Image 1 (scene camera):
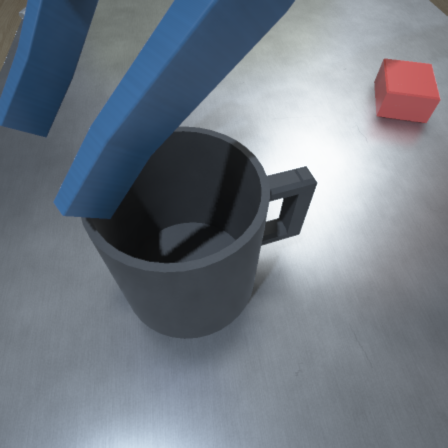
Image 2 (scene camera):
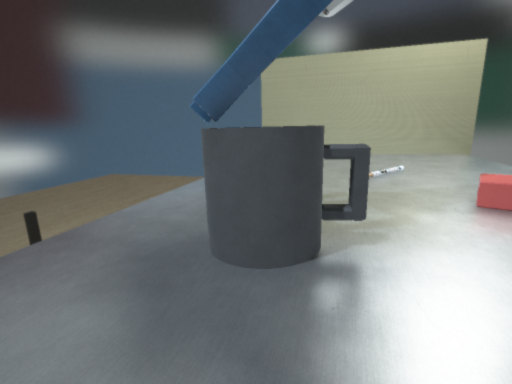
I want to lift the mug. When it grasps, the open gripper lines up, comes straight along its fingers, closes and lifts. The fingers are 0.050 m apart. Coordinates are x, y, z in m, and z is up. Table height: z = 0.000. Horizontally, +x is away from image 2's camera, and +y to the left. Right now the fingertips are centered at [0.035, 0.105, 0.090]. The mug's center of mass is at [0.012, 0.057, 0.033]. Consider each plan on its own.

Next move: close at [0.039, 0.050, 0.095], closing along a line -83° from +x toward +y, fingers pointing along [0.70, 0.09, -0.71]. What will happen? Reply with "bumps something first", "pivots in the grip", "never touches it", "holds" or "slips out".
never touches it

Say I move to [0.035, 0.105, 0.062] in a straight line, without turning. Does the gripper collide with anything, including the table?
Yes.

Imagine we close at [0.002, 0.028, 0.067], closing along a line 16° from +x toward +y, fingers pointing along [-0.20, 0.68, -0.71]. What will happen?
A finger hits the mug on the way in.

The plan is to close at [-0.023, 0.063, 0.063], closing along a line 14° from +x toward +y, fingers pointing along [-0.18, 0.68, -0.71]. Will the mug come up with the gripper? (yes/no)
yes

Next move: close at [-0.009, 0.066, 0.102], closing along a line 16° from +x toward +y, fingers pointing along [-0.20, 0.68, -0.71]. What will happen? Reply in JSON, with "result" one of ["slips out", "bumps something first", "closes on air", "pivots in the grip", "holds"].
{"result": "closes on air"}

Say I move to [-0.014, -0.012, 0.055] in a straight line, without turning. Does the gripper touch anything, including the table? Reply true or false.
true

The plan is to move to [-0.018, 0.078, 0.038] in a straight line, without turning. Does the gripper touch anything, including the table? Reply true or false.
true

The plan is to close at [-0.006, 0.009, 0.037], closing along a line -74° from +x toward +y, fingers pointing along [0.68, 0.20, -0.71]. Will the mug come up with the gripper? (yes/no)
no

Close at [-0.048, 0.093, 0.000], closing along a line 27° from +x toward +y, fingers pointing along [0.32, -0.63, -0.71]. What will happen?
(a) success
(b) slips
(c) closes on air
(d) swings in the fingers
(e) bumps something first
e

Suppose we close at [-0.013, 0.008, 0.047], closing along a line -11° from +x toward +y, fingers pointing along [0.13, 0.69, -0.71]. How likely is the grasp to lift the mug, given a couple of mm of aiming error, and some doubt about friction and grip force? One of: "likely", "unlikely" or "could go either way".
could go either way
